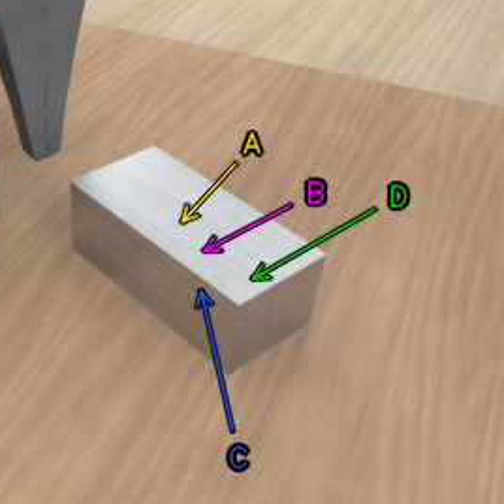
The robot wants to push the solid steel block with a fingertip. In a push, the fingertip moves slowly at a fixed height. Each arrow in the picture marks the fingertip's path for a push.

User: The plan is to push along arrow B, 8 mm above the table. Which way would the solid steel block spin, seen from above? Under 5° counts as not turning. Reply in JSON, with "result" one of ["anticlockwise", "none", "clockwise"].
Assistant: {"result": "none"}

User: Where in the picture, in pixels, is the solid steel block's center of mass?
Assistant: [188, 251]
